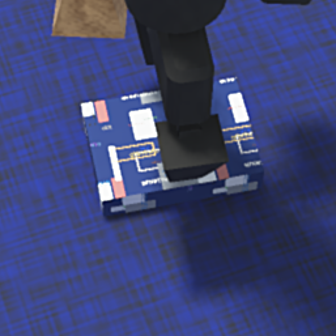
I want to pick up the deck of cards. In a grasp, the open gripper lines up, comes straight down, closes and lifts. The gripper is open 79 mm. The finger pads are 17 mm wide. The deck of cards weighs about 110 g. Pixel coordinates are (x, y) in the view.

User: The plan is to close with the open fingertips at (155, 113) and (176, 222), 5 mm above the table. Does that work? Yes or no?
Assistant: No
